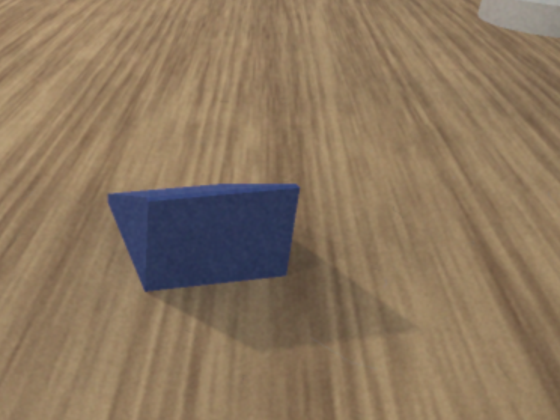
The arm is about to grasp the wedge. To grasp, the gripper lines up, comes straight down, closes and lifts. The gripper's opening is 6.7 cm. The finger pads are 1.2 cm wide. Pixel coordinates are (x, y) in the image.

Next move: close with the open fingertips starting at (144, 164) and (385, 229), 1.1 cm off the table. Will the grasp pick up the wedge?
No
